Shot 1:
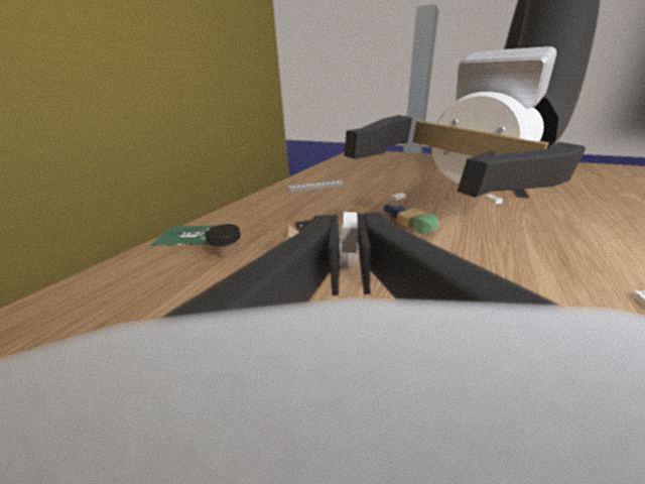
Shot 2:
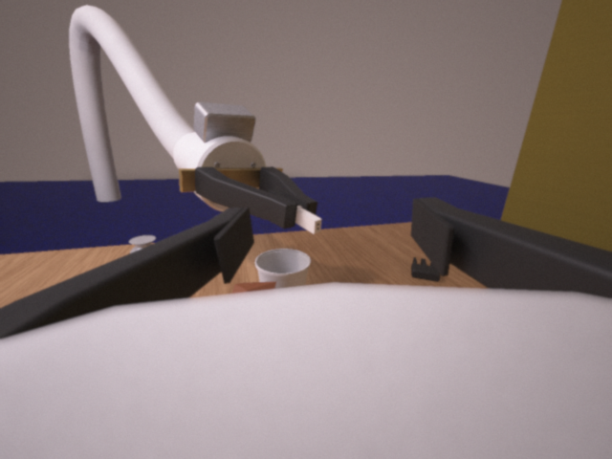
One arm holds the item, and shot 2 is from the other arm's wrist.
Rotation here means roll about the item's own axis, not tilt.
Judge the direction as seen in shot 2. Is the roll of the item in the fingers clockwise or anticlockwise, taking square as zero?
Anticlockwise
